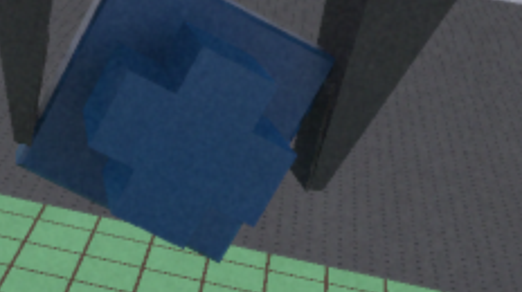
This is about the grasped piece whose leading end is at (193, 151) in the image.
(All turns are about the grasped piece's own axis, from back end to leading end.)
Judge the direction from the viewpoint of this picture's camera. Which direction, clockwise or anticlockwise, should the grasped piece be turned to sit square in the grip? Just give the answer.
anticlockwise

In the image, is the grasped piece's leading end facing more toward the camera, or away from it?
toward
